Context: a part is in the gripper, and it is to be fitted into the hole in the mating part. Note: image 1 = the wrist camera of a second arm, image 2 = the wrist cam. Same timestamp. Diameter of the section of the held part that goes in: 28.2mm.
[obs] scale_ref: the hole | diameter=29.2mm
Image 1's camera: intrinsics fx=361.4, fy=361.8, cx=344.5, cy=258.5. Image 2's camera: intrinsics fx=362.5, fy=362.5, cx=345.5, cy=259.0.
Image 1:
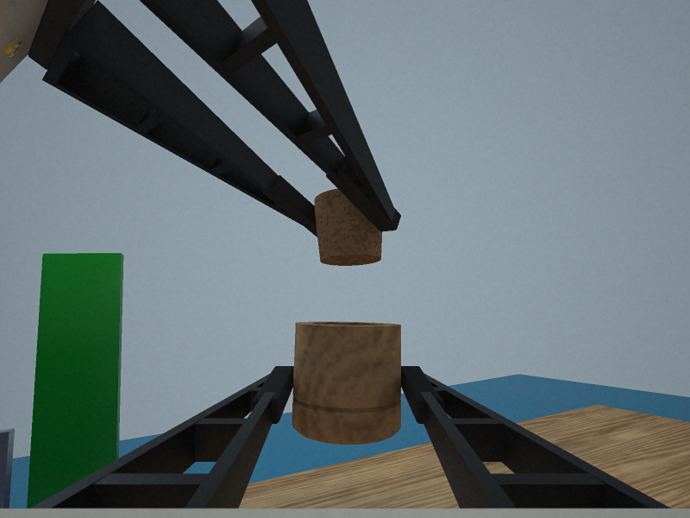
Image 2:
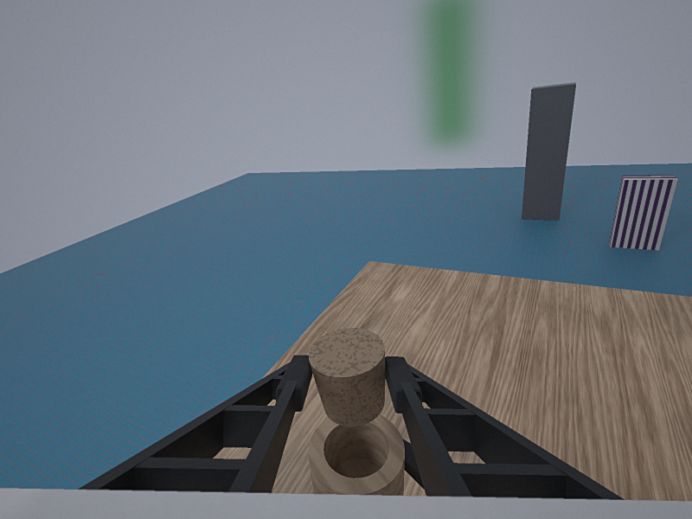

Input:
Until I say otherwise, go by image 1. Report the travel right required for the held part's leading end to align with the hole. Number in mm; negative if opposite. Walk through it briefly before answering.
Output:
Leading end at (350, 260), hole at (348, 323)
Gap along the axis ≈ 26.3 mm
Pushed straight in, it lands at (349, 323)
Its miss has a component of 1.5 px right
Scale that way ≈ 2.42 px/mm
Offset = 1.5 / 2.42 = 0.6 mm
Answer: -0.6
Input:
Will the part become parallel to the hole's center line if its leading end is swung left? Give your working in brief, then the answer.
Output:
Leading end at (350, 260)
20 mm back along its center line: (349, 215)
If it were straight, that would be at (351, 214)
The difference has a component of 2.5 px left
At about 2.31 px/mm, that's 2.5 / 2.31 = 1.1 mm
Its rear end leans asin(1.1 / 20) = 3° that way, so its leading end points right
Answer: yes
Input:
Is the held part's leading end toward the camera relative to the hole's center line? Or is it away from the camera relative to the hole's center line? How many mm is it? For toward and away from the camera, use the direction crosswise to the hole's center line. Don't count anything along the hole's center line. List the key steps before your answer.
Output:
Image 1: leading end at (350, 260), hole at (348, 323)
Image 2: leading end at (354, 401), hole at (356, 446)
Let g be the gap along the axis, d the offset away from image 1's camera, and s the offset to the right in image 1
s ≈ 0.6 mm
In image 1 it looks 26.3 mm out along the axis: 1.0 g + 0.04 d = 26.3
In image 2 it looks 0.1 mm across the axis (right is positive): -0.64 d + 0.77 s = 0.1
Solving: g = 26.3 mm, d = 0.6 mm
Answer: away, 0.6 mm
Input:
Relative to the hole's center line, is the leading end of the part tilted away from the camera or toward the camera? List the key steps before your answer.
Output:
If it were straight, the part would be seen about 98° from end-on
It's seen about 100° from end-on
Its rear end leans 100 - 98 = 2° away from the camera, so its leading end points toward the camera
Answer: toward
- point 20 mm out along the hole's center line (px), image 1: (349, 275)
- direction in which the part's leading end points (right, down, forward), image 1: [0.03, 0.98, -0.19]
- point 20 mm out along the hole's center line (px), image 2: (354, 414)
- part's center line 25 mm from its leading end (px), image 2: (347, 353)
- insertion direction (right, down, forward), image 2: [0.05, 0.91, 0.41]
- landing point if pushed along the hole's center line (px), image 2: (356, 445)
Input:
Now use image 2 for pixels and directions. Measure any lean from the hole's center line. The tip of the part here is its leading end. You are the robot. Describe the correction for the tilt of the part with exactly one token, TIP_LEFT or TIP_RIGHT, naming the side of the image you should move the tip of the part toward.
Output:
TIP_LEFT
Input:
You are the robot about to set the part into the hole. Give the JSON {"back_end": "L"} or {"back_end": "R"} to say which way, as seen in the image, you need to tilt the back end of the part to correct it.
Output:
{"back_end": "R"}
